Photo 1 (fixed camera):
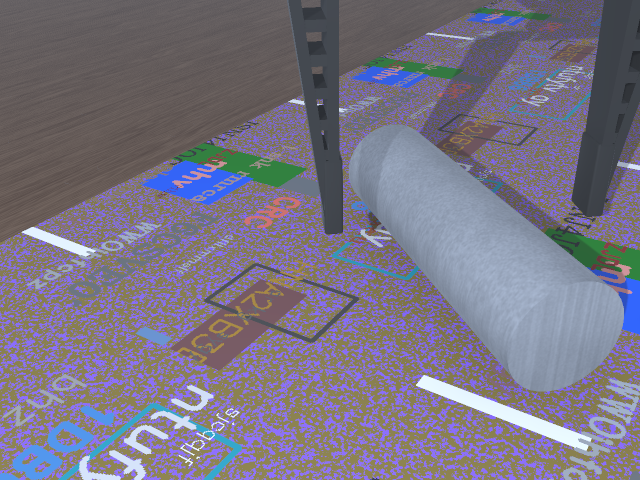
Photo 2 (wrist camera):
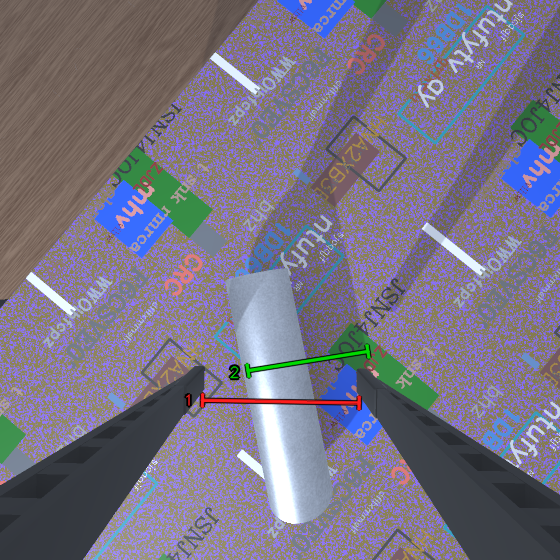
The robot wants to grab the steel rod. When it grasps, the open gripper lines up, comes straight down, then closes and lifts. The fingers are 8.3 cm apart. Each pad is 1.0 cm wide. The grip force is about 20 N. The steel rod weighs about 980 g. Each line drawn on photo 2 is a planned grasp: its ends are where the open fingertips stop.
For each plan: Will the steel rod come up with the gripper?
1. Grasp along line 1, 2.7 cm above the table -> No.
